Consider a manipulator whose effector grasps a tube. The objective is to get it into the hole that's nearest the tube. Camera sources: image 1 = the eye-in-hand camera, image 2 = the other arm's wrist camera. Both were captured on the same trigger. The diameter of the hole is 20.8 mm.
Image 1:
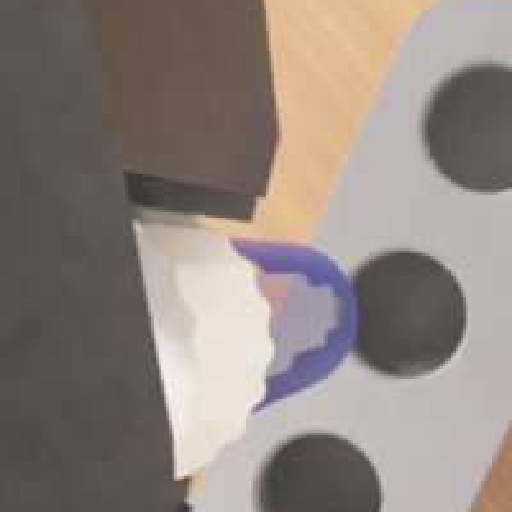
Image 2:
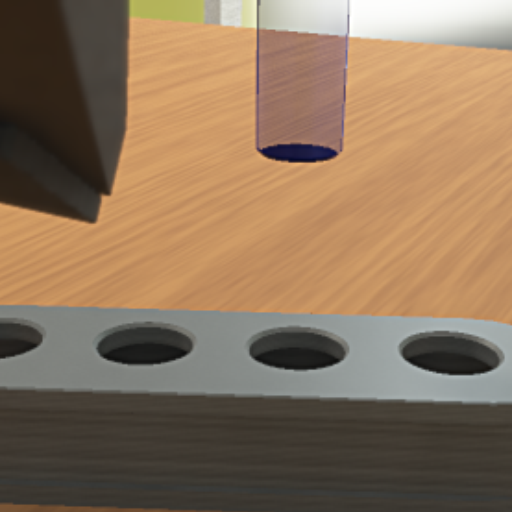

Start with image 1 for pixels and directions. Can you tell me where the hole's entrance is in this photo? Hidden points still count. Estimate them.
(402, 315)
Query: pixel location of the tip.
(287, 316)
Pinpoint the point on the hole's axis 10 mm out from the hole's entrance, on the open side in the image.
(390, 318)
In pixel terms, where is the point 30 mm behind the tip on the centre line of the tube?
(179, 334)
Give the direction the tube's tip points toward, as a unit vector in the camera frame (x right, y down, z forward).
[0.13, 0.00, 0.99]
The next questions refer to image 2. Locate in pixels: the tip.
(298, 152)
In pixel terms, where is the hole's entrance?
(297, 347)
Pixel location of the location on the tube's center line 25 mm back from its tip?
(303, 17)
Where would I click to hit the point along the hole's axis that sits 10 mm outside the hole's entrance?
(298, 303)
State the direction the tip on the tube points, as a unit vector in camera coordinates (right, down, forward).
[-0.02, 0.86, 0.50]
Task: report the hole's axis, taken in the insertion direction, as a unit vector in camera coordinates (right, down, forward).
[-0.02, 0.86, 0.50]
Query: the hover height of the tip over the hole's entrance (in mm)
39.6 mm
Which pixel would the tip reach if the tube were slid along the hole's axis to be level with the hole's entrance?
(293, 334)
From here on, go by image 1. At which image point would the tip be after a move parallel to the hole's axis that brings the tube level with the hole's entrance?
(363, 303)
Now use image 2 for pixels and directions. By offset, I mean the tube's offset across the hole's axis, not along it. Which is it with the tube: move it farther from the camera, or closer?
Move it closer to the camera, 6.5 mm.
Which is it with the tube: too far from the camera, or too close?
Too far from the camera, 6.5 mm.
